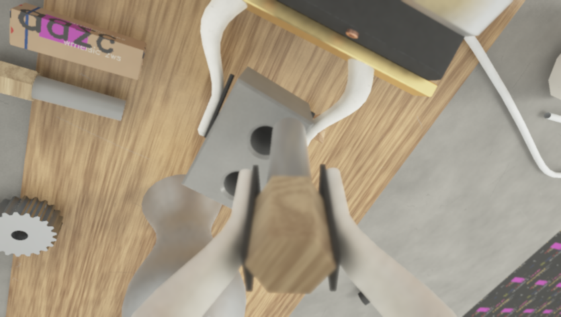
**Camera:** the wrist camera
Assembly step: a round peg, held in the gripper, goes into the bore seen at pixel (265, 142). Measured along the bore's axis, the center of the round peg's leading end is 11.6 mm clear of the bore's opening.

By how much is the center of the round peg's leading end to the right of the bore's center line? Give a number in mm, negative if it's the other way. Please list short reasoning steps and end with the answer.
Tip at (288, 133), bore at (265, 142)
Gap along the axis ≈ 11.6 mm
Pushed straight in, it lands at (288, 123)
Its miss has a component of 21.4 px to the right
Scale that way ≈ 2.44 px/mm
Offset = 21.4 / 2.44 = 8.8 mm
So: 8.8

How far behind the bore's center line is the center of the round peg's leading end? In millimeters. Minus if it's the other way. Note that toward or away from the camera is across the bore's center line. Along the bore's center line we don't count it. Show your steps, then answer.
Tip at (288, 133), bore at (265, 142)
Gap along the axis ≈ 11.6 mm
Pushed straight in, it lands at (288, 123)
Its miss has a component of 20.4 px toward the viewer
Scale that way ≈ 2.3 px/mm
Offset = 20.4 / 2.3 = 8.9 mm
So: -8.9

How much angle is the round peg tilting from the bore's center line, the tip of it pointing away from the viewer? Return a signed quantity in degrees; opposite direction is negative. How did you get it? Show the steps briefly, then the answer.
If it were straight, the round peg would be seen about 20° from end-on
It's seen about 24° from end-on
Its back end leans 24 - 20 = 4° away from the viewer, so its tip points toward the viewer
So: -4

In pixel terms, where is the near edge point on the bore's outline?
(266, 126)

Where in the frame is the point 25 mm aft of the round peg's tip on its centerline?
(289, 166)

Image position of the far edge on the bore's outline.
(264, 156)

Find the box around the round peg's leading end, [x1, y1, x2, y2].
[272, 117, 305, 147]

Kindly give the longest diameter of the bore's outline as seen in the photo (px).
32 px

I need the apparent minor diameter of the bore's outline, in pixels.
29 px

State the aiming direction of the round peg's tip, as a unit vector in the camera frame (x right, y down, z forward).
[0.02, -0.48, 0.88]

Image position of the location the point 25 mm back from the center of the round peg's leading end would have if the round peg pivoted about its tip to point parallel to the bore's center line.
(289, 161)
